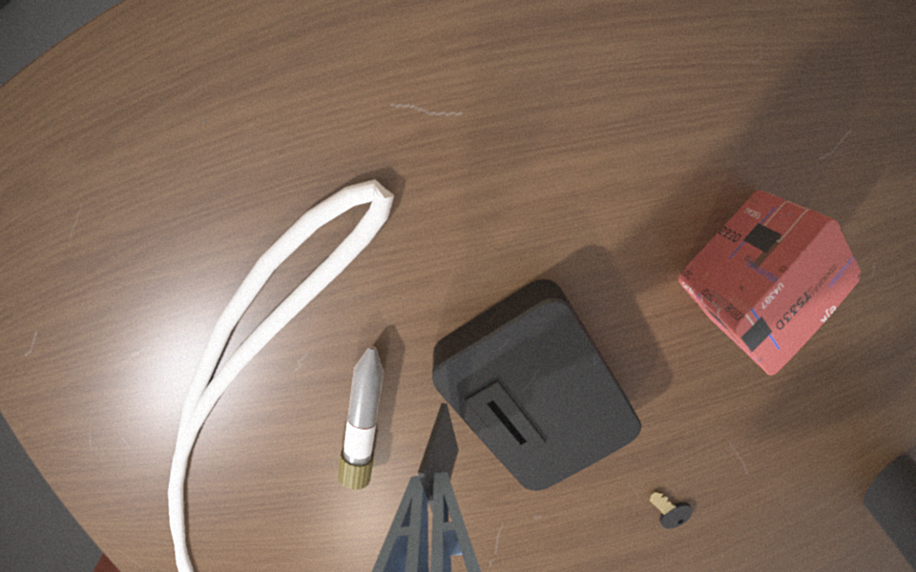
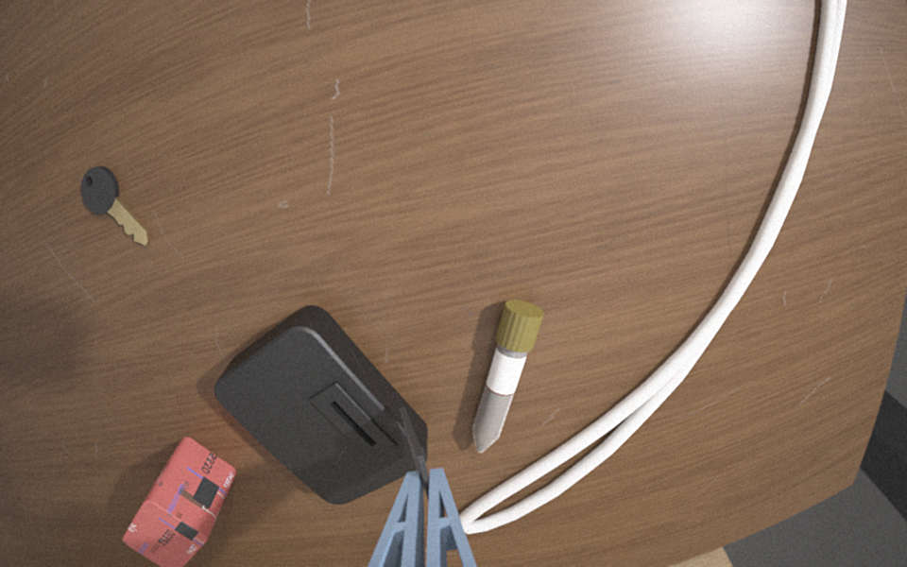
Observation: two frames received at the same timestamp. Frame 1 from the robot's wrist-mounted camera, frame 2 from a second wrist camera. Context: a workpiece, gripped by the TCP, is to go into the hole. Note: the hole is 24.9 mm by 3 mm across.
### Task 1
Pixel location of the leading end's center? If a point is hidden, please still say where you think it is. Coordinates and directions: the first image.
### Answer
(450, 427)

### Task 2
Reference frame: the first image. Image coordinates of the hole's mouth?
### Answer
(507, 423)

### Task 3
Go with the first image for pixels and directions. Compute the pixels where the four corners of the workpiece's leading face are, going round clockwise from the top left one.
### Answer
(441, 402), (447, 402), (459, 449), (453, 449)

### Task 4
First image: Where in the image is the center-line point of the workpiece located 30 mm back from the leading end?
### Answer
(430, 492)

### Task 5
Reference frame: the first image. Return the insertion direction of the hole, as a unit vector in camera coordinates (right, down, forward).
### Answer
[-0.03, -0.37, 0.93]

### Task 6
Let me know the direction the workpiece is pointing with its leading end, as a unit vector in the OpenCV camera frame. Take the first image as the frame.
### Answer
[0.20, -0.48, 0.85]

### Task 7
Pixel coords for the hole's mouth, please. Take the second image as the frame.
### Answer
(353, 424)

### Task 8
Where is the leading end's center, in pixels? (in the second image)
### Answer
(409, 434)

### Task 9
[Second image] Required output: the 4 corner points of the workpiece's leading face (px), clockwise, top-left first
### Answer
(399, 407), (404, 406), (418, 458), (413, 459)

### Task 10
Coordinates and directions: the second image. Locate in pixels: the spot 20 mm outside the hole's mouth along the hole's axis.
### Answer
(345, 460)

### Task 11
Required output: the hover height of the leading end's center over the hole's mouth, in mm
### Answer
3 mm

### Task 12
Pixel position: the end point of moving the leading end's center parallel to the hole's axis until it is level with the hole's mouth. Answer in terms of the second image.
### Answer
(409, 428)

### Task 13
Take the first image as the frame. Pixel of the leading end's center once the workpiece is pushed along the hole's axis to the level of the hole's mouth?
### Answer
(450, 421)

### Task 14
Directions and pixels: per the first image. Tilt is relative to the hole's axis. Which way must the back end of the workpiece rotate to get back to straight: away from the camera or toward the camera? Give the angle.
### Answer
Toward the camera, 5.9°

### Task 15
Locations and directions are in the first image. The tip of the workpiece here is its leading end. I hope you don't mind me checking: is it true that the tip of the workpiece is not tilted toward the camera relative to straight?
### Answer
No

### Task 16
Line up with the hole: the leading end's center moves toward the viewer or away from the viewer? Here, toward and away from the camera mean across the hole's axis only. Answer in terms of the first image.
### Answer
away

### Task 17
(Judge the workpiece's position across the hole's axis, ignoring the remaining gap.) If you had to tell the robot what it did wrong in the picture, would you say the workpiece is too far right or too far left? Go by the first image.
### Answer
I'd say it's too far left.

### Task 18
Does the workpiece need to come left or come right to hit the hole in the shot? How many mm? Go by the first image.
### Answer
Right, 21 mm

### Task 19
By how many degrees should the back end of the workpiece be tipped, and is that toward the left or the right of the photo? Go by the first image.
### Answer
14.2°, toward the right.

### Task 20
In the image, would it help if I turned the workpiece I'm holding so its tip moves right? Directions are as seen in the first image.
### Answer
No

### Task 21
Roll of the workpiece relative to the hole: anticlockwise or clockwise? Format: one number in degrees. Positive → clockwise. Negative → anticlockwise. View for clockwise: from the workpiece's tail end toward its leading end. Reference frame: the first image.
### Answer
+24.8

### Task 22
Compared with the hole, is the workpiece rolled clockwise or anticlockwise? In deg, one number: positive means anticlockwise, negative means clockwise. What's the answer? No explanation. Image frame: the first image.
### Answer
-24.8

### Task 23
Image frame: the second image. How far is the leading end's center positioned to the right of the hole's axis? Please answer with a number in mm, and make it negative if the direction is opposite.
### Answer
+21

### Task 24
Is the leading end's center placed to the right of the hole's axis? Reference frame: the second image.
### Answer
yes
